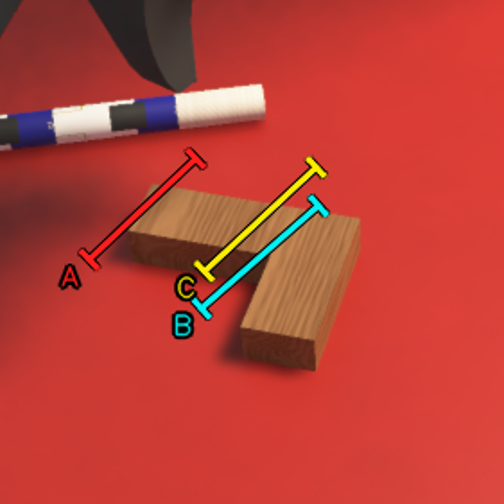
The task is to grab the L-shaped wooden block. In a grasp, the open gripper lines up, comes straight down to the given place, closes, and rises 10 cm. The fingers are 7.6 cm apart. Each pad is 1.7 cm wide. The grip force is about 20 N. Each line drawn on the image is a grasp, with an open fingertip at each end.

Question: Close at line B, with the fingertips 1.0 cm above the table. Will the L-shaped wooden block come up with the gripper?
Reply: Yes
